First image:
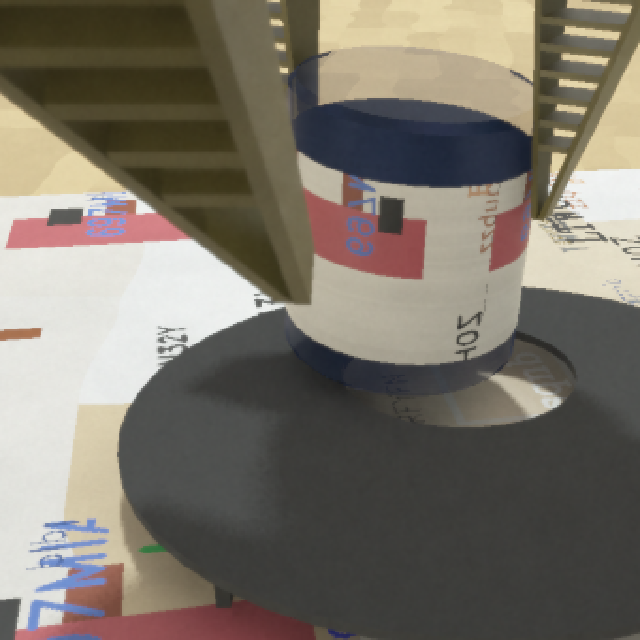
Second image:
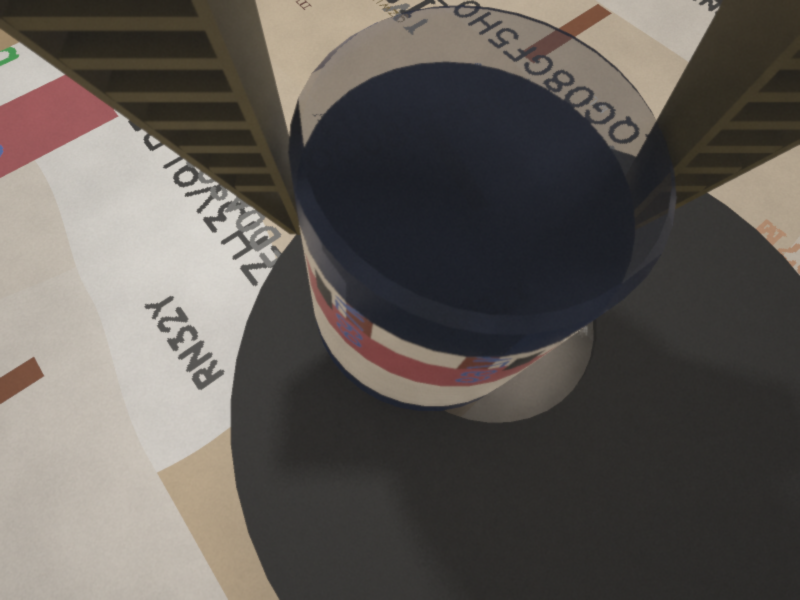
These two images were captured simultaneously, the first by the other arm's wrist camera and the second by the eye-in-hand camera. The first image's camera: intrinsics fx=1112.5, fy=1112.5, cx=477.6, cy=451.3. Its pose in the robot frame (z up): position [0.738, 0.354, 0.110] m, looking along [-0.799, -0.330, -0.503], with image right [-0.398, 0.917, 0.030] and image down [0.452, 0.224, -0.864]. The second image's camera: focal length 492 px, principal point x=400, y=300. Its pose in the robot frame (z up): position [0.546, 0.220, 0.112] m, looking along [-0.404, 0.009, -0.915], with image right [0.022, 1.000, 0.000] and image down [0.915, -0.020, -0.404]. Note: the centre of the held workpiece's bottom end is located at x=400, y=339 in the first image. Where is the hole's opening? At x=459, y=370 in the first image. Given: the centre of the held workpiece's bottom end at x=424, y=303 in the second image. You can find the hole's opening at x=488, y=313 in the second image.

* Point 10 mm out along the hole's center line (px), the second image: x=494, y=299
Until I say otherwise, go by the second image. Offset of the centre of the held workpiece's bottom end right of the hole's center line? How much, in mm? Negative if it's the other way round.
-18
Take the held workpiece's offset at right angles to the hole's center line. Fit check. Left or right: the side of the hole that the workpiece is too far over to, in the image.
Left
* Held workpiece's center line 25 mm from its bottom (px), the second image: x=439, y=265
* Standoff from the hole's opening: 4 mm
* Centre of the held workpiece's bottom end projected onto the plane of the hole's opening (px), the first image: x=400, y=354
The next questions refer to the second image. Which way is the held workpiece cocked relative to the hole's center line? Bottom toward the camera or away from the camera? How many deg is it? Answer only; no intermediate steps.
1° away
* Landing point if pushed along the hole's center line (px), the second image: x=423, y=308
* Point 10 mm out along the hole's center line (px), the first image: x=460, y=336
